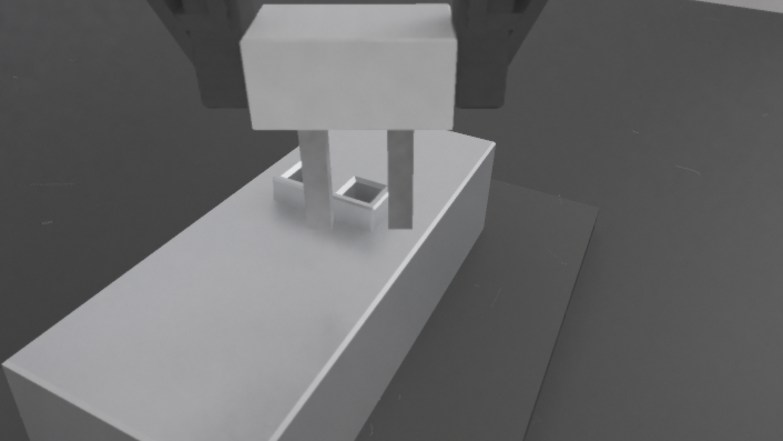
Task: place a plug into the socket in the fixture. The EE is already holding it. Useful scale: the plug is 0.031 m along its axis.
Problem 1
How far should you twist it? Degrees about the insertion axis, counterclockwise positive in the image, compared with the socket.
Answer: -25
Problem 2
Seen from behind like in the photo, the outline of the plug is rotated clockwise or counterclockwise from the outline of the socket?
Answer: counterclockwise
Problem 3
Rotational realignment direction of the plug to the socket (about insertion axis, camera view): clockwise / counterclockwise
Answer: clockwise
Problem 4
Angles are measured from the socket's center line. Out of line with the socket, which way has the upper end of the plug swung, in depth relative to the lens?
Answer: Toward the lens
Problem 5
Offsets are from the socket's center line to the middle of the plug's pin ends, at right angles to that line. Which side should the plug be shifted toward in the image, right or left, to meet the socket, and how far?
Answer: Left, 5 mm
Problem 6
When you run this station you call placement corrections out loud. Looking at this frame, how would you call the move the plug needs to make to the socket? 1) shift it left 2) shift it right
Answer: 1
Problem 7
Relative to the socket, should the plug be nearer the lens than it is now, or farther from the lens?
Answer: Farther
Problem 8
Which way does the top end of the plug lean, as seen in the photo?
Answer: Left
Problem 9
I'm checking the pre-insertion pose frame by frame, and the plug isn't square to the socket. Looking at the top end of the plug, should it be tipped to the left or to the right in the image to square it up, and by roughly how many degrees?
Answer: To the right, about 3°
